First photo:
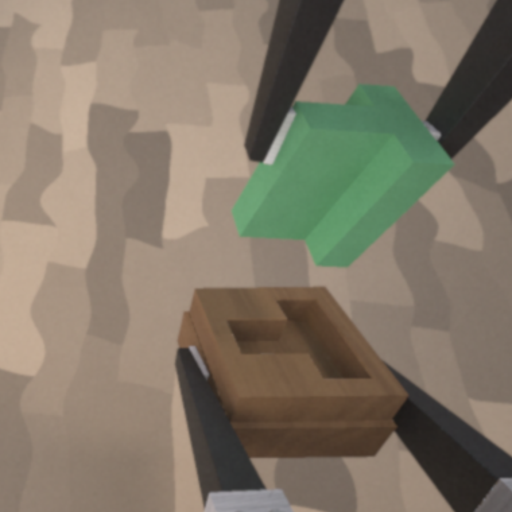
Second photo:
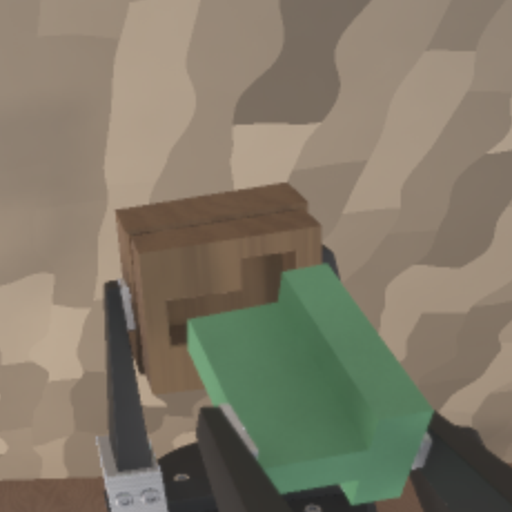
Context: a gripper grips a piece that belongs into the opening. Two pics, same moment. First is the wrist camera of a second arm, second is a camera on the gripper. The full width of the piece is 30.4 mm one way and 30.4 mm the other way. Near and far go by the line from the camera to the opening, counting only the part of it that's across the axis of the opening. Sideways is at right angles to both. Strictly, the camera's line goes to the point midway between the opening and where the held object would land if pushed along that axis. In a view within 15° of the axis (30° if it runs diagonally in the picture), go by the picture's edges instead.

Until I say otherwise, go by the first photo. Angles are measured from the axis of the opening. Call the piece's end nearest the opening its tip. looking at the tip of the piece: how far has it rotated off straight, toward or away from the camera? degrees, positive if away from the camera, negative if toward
+12°
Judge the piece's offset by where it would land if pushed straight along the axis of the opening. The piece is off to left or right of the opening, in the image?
Left
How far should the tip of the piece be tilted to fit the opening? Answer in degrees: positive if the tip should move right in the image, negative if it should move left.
+13°
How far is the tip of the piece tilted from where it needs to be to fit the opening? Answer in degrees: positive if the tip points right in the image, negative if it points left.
-13°
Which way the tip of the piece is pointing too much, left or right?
It points too much to the left.
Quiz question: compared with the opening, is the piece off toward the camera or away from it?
Away from it
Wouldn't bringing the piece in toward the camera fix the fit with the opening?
Yes
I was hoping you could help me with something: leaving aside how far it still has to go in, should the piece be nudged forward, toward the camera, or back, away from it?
forward
